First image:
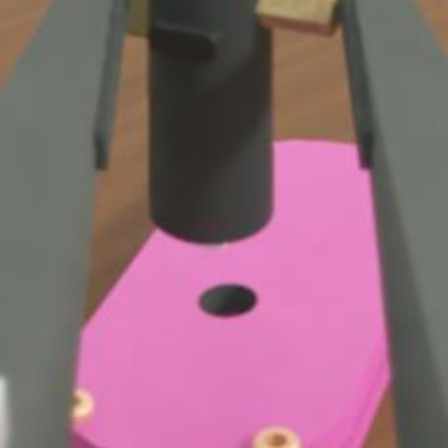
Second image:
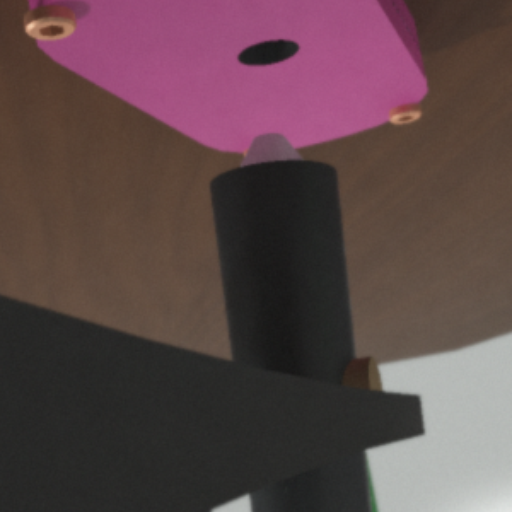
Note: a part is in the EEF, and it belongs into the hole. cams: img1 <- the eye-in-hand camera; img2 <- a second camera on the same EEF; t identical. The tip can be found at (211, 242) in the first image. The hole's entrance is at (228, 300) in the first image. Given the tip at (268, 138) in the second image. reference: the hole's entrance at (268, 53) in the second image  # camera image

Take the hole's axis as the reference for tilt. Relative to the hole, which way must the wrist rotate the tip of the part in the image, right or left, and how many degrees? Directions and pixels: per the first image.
Right, 3 degrees
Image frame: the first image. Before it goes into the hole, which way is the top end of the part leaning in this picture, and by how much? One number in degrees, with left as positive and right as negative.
-3°
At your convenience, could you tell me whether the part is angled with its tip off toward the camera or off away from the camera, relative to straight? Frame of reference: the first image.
Away
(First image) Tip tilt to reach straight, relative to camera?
4° toward the camera.
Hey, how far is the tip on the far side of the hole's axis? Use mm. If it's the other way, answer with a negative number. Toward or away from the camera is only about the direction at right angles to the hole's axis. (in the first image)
-5.3
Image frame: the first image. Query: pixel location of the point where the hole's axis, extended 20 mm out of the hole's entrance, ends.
(219, 164)
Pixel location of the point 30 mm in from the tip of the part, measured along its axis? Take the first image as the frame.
(210, 26)
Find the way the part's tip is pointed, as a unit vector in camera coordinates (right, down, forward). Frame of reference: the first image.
[0.00, 0.88, 0.47]
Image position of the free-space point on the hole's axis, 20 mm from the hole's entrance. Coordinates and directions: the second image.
(299, 208)
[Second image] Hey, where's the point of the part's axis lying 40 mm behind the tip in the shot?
(307, 474)
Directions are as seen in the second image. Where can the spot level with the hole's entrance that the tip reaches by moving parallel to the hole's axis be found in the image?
(249, 40)
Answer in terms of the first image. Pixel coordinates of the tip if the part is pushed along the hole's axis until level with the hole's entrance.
(217, 325)
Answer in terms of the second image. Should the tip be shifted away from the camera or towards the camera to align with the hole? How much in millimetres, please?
away, 5.1 mm
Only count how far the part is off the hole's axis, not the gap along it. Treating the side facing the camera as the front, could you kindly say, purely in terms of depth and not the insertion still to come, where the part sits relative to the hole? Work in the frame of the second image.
In front of it
